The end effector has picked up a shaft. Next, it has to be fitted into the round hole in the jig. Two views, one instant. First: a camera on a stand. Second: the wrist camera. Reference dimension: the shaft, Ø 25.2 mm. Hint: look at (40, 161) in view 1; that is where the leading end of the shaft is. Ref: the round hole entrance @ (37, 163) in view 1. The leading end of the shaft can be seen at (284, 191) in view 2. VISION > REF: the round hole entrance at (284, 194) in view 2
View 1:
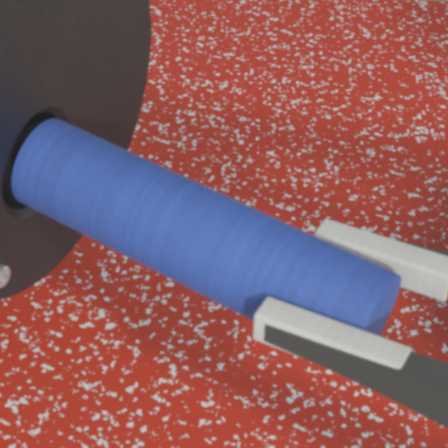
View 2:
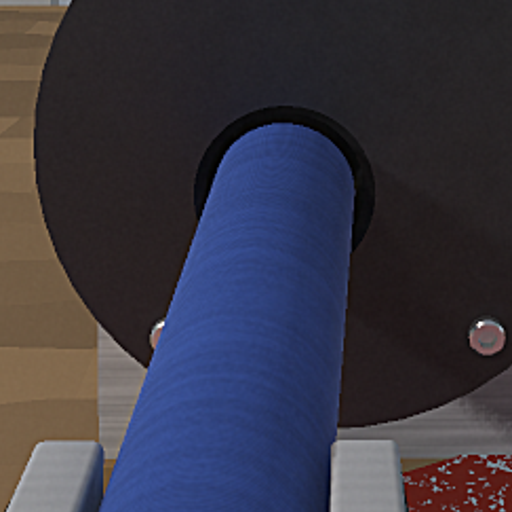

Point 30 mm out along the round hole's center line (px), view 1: (130, 200)
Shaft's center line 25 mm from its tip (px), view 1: (115, 197)
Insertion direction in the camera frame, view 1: [-0.84, -0.35, 0.41]
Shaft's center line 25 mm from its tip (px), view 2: (269, 262)
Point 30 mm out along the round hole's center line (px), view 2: (276, 275)
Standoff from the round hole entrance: 1 mm
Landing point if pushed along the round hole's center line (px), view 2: (284, 188)
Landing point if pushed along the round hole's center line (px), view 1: (37, 160)

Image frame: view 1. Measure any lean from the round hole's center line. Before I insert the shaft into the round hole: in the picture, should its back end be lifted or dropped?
Lifted

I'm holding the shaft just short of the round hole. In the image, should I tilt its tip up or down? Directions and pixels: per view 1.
Down

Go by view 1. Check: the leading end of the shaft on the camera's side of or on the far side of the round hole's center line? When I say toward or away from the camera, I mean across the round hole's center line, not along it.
Camera's side

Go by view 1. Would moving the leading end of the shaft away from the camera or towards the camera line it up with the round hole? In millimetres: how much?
1 mm away

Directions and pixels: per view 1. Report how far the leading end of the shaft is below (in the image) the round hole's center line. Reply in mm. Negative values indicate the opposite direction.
-1

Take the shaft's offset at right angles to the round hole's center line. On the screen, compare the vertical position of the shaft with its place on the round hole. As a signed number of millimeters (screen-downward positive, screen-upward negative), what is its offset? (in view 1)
-1 mm

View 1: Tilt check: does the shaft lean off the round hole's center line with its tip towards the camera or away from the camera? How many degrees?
1° away

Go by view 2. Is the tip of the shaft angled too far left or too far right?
Too far right

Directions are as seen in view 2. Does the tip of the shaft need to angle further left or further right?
Further left
